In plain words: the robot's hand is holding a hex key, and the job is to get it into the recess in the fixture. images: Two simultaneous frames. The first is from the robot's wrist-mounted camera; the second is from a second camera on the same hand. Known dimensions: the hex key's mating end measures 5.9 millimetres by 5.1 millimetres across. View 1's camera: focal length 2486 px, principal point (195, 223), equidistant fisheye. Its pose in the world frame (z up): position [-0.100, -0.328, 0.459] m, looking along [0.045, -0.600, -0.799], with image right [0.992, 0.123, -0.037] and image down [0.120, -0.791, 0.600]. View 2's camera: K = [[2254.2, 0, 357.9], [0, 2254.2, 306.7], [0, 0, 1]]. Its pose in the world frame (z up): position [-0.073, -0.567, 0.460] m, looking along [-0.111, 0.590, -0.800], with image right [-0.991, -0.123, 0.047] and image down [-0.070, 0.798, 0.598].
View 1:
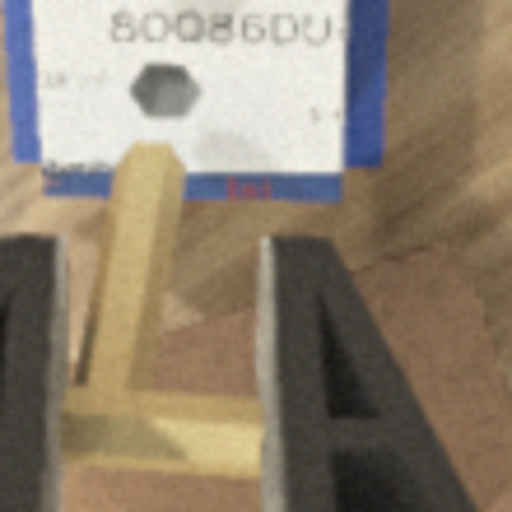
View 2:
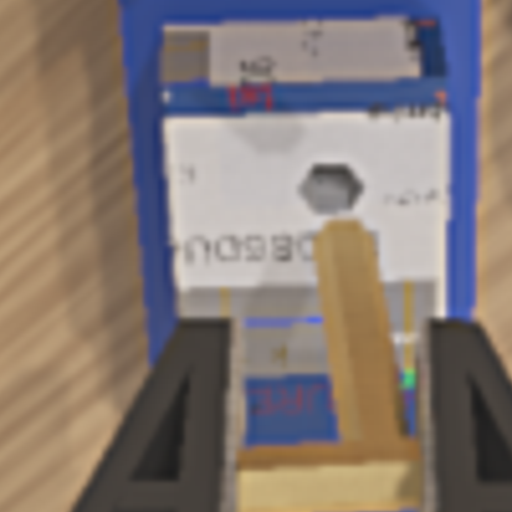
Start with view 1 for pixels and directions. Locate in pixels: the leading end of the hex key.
(152, 163)
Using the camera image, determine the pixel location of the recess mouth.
(165, 91)
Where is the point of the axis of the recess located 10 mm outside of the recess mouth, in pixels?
(159, 158)
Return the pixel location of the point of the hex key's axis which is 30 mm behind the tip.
(109, 398)
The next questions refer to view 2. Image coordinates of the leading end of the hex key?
(342, 238)
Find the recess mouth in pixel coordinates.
(331, 189)
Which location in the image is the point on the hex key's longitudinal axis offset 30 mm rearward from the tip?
(377, 448)
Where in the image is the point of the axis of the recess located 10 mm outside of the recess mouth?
(335, 249)
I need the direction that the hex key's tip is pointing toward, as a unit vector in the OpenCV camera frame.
[-0.10, -0.59, 0.80]
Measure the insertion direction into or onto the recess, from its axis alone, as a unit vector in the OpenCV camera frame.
[-0.05, -0.60, 0.80]
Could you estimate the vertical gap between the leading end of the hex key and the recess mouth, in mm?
10 mm
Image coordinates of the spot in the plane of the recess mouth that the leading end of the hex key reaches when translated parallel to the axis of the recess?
(338, 181)
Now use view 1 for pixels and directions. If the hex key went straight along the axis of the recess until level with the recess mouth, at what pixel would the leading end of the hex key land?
(157, 99)
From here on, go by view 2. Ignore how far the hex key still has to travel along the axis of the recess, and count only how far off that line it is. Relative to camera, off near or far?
Near
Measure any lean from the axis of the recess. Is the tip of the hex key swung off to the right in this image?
No.
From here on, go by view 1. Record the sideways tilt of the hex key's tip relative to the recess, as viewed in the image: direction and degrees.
Right, 3°
